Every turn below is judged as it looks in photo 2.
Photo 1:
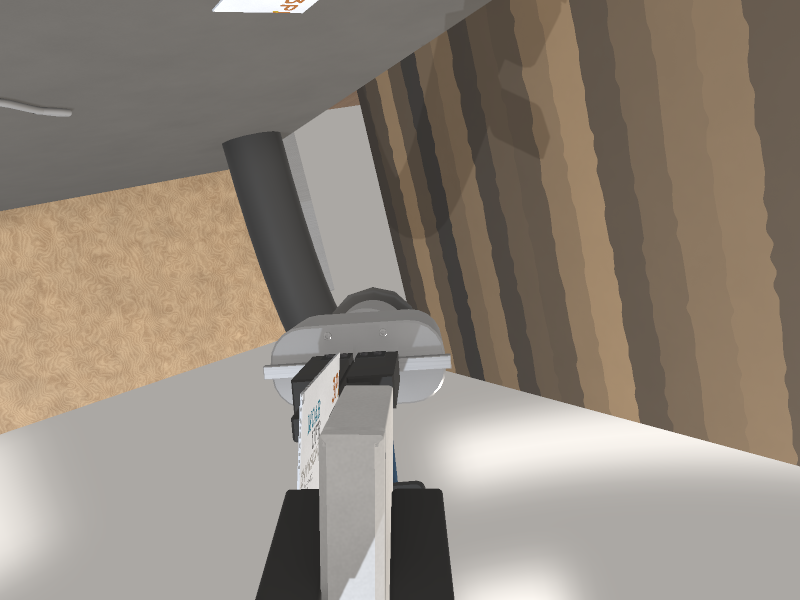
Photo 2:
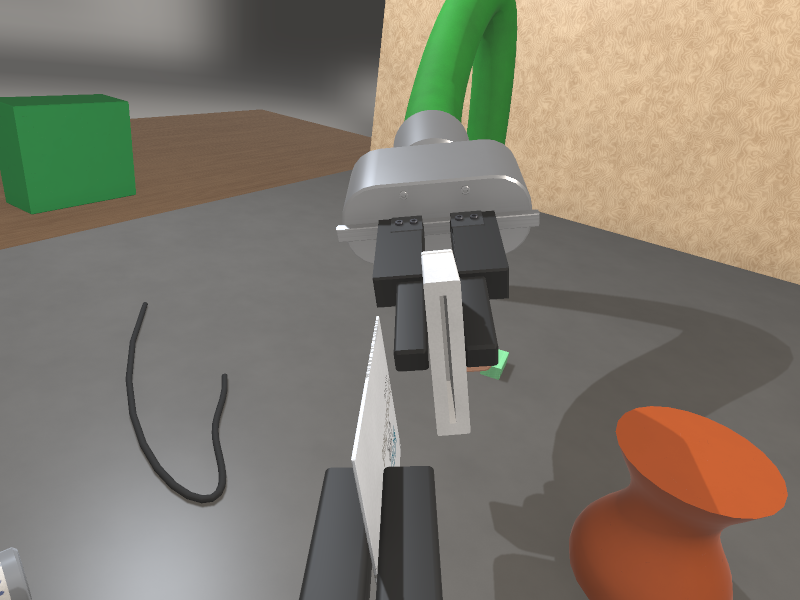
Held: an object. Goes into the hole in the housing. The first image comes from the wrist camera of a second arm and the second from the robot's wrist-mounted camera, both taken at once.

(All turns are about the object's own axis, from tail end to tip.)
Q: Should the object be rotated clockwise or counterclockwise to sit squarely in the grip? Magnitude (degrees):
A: clockwise, 6°
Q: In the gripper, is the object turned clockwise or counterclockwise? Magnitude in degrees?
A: counterclockwise, 6°
